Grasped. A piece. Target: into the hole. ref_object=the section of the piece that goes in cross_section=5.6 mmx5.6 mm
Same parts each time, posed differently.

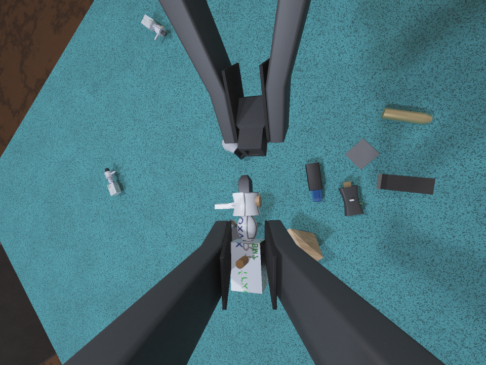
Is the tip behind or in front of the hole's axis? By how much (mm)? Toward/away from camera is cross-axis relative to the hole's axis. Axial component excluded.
Behind, 0.4 mm

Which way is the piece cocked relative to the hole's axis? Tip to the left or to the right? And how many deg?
Left, 8.6°
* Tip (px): [245, 175]
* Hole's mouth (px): [252, 152]
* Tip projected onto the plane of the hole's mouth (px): [247, 152]
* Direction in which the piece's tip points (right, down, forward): [-0.04, -0.99, 0.10]
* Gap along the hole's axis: 11.6 mm

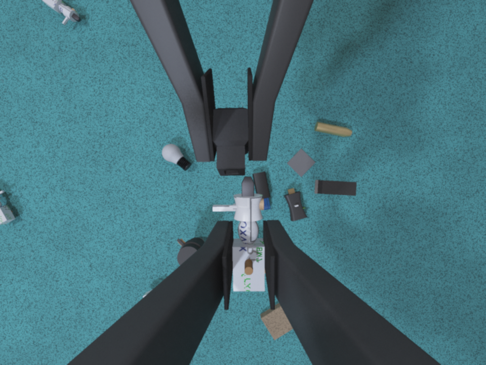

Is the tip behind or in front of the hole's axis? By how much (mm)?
Behind, 4.9 mm

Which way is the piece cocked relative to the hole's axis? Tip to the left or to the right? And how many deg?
Left, 0.2°
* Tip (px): [247, 176]
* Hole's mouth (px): [231, 172]
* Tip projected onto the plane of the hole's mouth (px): [247, 175]
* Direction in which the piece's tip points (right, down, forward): [-0.01, -0.99, -0.11]
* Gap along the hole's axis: 0.6 mm

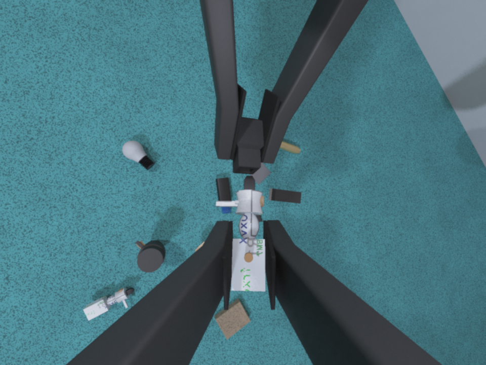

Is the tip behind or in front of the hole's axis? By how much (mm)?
In front, 0.2 mm

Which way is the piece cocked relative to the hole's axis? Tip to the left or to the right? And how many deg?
Right, 2.5°
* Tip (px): [249, 176]
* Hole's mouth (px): [246, 170]
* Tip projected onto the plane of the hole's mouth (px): [249, 170]
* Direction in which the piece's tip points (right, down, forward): [0.02, -0.96, 0.28]
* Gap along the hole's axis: 3.2 mm
